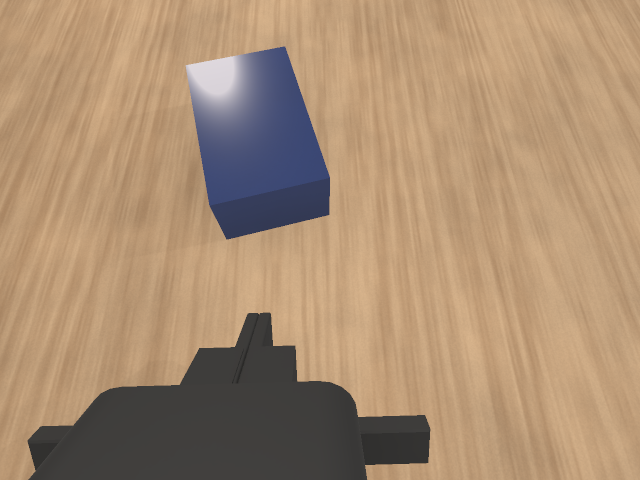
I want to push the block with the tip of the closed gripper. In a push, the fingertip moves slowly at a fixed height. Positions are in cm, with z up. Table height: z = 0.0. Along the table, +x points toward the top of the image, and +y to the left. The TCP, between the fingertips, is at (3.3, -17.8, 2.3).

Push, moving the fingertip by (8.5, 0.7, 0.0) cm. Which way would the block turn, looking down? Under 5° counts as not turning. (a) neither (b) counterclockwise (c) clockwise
a

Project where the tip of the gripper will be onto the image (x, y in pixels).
(257, 165)

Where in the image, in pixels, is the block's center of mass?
(256, 139)

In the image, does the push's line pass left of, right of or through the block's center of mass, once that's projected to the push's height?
Through it

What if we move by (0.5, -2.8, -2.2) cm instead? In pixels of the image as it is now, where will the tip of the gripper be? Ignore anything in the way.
(329, 337)

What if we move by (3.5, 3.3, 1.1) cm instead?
(182, 248)

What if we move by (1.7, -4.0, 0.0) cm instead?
(360, 297)
